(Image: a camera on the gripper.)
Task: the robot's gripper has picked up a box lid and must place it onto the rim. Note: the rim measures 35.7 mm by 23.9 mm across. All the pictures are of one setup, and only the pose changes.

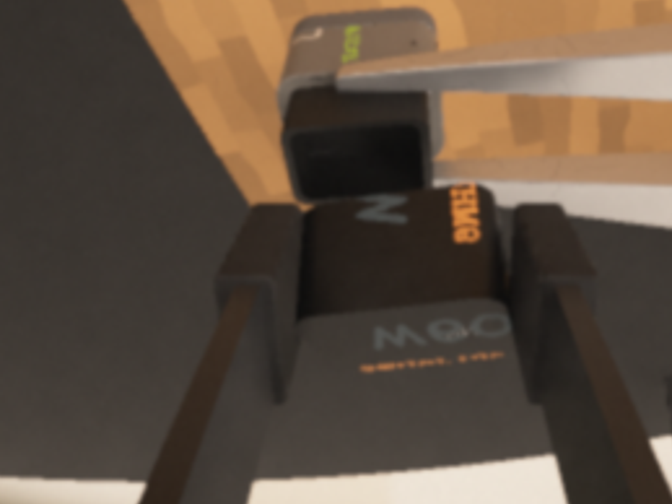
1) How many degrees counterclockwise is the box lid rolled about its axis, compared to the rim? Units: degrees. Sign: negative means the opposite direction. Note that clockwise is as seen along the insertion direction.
8
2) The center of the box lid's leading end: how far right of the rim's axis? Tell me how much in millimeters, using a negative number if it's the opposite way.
11
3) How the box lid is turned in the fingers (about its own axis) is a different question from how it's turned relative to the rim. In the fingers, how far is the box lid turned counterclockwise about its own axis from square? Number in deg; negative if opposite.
13
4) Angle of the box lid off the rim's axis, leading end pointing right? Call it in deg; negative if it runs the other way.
-1
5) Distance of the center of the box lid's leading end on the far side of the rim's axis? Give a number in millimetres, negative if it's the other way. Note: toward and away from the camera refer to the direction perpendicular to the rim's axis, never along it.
-1
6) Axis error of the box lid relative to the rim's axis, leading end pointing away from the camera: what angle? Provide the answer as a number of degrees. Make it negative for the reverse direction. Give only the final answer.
-15
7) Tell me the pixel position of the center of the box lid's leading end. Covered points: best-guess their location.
(406, 230)

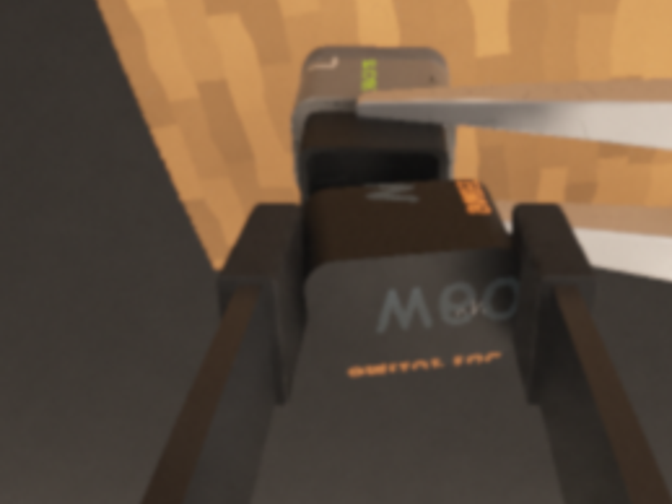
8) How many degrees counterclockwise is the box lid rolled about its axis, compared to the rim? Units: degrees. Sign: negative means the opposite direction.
2
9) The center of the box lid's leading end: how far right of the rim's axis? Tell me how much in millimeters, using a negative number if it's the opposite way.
6
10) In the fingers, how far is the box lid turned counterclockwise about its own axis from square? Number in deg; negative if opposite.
0
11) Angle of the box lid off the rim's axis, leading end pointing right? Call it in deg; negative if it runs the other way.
-6
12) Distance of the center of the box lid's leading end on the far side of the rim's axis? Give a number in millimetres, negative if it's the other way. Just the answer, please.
1
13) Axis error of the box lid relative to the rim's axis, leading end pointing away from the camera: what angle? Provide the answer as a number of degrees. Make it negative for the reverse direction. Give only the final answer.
3
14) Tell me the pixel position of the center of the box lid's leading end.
(397, 239)

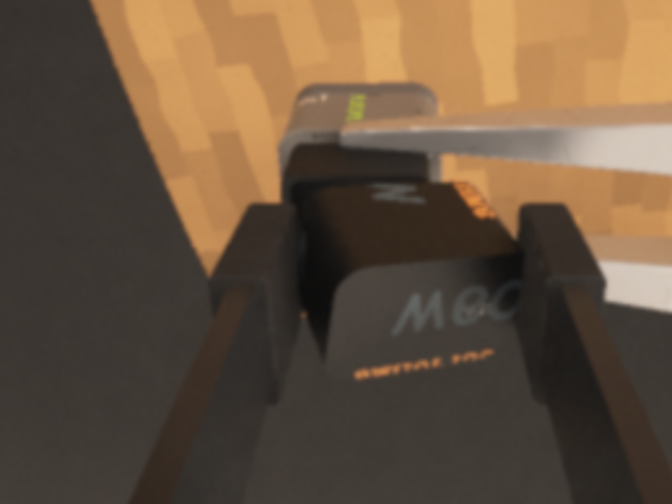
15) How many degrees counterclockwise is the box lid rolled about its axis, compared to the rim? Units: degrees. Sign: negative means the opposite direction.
-10
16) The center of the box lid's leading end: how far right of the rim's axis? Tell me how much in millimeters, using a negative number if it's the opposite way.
7
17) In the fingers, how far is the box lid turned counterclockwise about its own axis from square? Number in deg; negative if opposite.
-11
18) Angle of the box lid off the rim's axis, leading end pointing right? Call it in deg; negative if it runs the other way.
-21
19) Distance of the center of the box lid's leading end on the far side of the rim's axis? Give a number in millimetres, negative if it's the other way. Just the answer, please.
-5
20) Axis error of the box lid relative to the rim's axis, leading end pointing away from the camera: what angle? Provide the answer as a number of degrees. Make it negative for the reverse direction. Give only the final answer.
-5
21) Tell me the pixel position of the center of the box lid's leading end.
(386, 238)

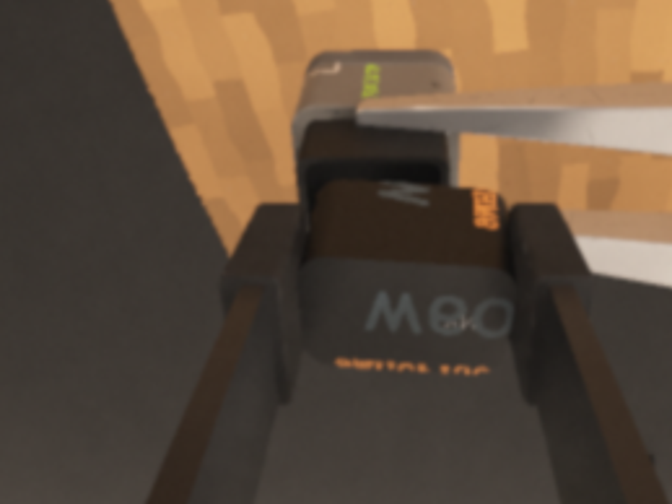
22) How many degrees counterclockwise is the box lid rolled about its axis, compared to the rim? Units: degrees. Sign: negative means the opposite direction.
-2
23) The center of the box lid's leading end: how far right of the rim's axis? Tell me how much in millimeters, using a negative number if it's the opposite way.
9
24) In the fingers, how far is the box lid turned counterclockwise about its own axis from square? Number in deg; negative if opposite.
-2
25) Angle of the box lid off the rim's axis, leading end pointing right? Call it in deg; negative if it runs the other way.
3
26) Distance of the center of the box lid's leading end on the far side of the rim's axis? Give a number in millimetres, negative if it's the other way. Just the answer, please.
0
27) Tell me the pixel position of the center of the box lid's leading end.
(410, 238)

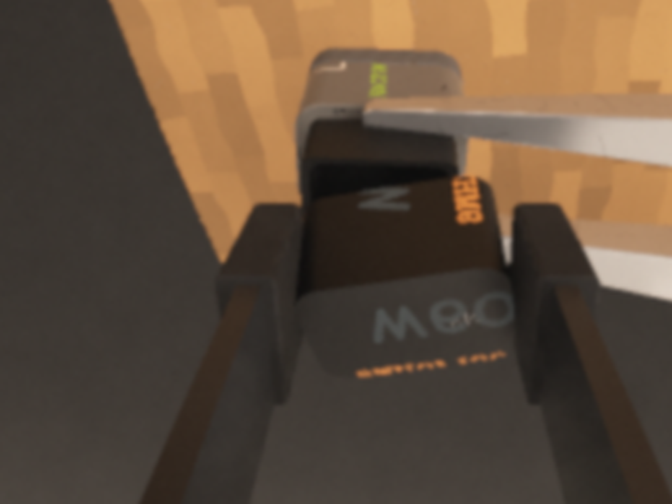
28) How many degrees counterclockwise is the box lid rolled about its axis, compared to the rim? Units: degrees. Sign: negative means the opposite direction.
13
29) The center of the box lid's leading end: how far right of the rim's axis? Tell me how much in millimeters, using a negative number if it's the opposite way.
6
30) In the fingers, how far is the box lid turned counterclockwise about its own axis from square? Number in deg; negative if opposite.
10
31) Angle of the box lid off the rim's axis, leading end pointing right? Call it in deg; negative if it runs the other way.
-2
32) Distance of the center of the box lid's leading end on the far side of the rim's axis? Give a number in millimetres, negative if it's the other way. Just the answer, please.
1
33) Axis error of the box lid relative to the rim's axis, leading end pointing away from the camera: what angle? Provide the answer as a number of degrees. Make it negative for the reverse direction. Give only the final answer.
-7
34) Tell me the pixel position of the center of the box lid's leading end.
(404, 234)

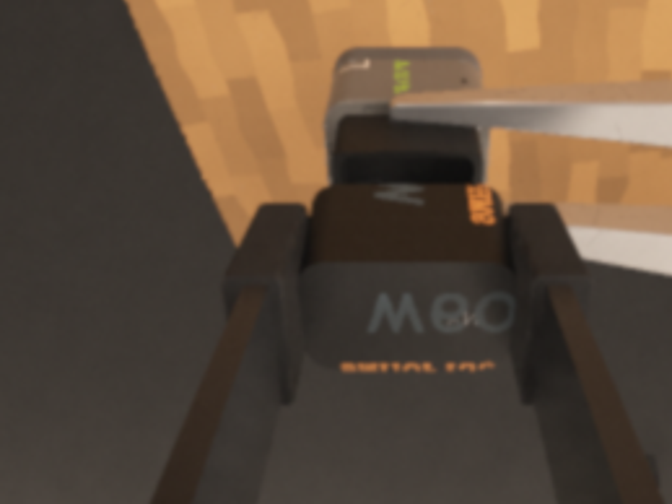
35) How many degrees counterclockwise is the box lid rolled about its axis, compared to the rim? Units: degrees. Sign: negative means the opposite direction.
0
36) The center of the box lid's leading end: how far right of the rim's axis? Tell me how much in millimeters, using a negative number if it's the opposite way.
0
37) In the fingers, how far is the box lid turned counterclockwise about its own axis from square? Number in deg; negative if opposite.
0
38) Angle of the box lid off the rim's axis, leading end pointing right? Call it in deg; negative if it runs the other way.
0
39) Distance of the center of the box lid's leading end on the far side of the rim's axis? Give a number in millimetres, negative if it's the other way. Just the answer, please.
0
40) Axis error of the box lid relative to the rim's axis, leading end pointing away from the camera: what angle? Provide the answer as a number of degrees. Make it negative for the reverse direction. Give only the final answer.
0
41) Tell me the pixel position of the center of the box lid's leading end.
(407, 238)

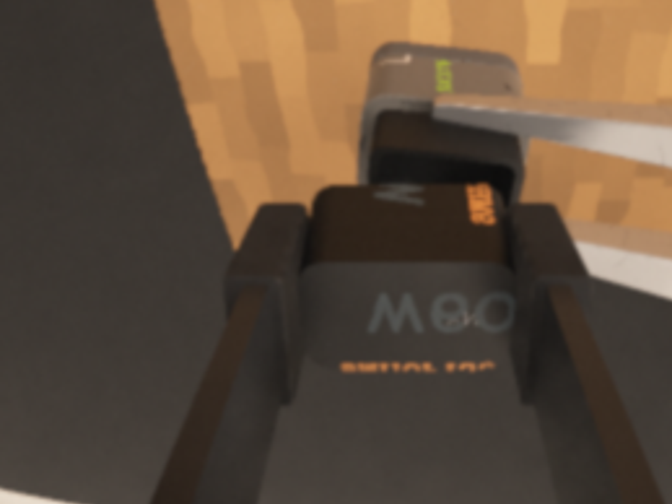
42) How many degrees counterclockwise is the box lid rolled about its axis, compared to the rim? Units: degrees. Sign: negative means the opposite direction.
6
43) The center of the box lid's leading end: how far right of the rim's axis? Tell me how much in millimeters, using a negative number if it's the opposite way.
-8
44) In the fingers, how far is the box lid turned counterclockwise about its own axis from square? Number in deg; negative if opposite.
0
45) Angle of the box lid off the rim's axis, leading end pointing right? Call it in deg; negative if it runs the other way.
-2
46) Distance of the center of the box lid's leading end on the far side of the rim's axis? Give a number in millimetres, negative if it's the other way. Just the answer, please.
3
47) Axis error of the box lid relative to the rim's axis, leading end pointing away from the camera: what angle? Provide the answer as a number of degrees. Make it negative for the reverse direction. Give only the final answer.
0
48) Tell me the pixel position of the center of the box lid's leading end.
(407, 238)

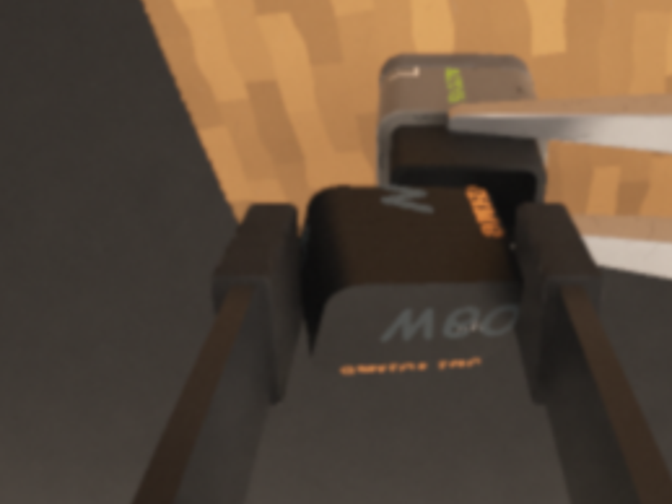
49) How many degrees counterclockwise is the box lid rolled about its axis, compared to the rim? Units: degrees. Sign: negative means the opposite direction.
-13
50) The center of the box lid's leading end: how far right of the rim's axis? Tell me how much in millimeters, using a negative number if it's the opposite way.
-17
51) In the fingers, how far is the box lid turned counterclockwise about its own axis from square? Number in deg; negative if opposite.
-15
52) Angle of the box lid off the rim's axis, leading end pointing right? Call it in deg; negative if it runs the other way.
-12
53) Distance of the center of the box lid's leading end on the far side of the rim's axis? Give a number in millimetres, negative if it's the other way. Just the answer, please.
-1
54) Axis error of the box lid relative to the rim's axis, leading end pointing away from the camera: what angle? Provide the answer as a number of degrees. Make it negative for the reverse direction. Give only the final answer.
-12
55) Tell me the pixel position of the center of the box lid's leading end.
(392, 234)
